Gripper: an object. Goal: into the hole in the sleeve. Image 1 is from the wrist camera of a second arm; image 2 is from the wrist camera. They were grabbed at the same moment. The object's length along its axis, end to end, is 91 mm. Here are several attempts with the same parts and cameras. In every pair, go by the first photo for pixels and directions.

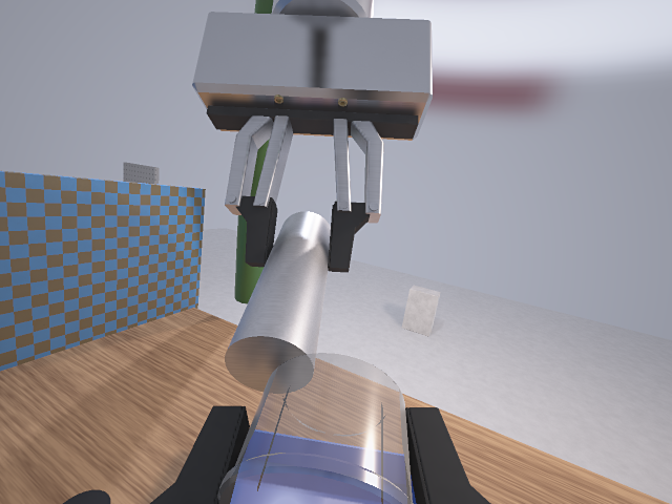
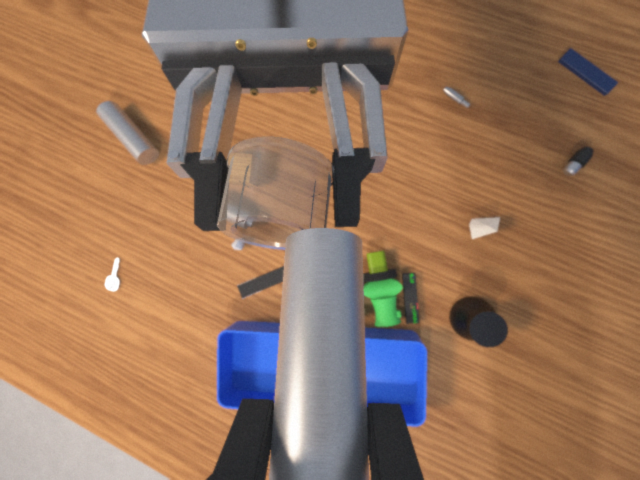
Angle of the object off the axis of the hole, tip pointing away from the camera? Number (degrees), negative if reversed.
3
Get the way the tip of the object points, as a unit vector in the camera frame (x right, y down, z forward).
[-0.06, 0.54, -0.84]

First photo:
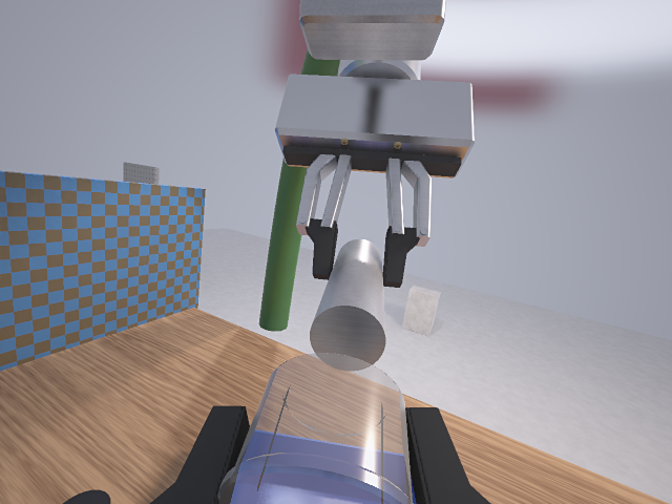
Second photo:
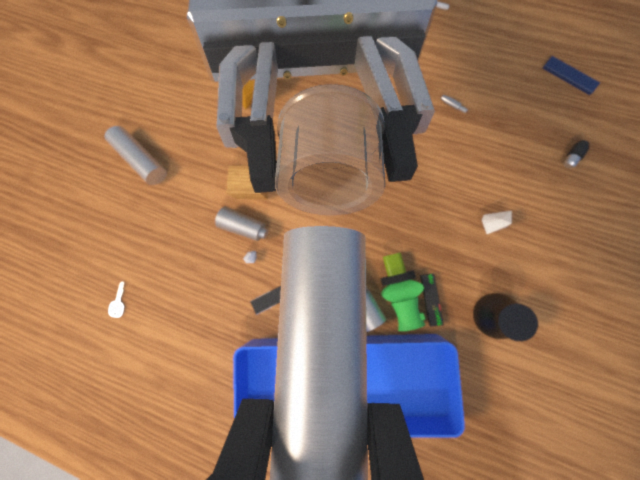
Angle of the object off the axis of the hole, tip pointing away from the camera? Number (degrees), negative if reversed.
-10
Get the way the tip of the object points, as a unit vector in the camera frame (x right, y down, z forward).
[-0.13, 0.32, -0.94]
